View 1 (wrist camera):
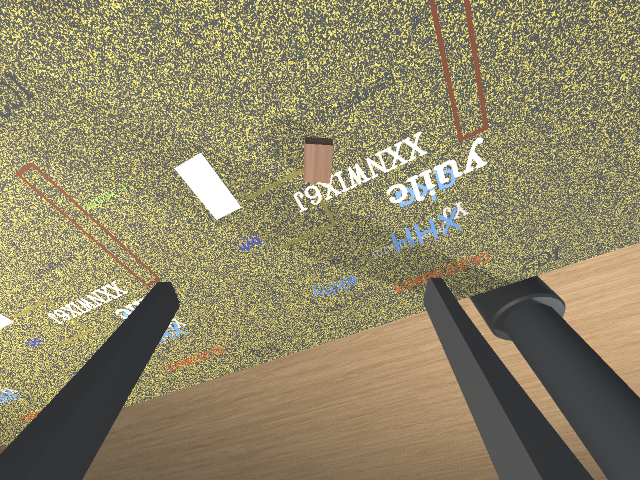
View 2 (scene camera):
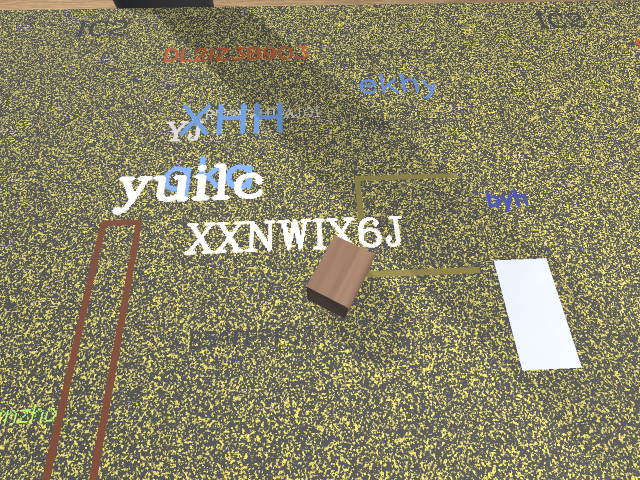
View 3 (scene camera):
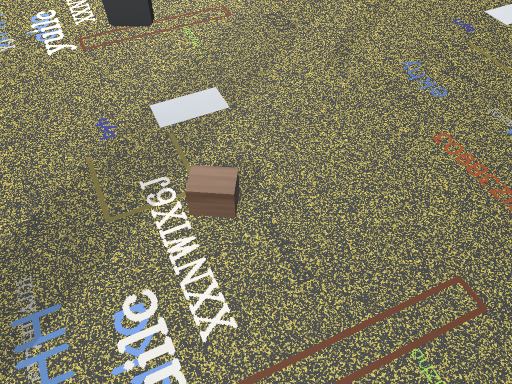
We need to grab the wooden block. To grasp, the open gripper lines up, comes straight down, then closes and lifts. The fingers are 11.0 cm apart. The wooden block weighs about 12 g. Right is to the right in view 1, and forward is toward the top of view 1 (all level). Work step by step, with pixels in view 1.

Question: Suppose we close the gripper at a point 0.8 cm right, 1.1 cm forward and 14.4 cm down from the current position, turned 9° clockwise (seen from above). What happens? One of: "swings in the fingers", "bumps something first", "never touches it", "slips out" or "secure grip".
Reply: Open fingertips: (254, 155) and (379, 172)
Their height above the table: 1.8 cm
Way in: clear.
The fingers overlap it by 0.7 cm from their tips.
Width at the pads: 2.4 cm
Once gripped, the pads press on it head-on.
Weight: about 12 g
Center of mass: (317, 159), 0.2 cm horizontally from the middle of where it's gripped
The pads can hold that.
Answer: secure grip
